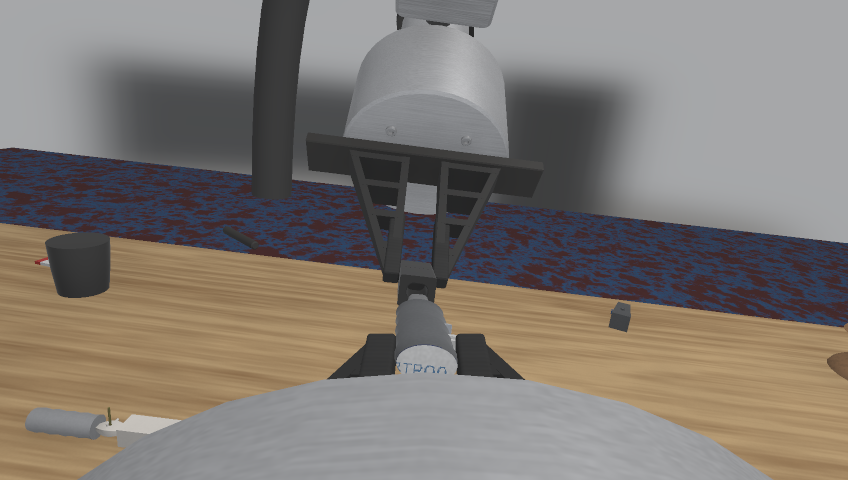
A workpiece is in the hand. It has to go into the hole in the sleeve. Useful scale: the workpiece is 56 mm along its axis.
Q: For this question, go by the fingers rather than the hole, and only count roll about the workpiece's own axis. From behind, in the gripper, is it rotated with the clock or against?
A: with
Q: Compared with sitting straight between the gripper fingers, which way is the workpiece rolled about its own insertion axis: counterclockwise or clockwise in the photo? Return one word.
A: clockwise
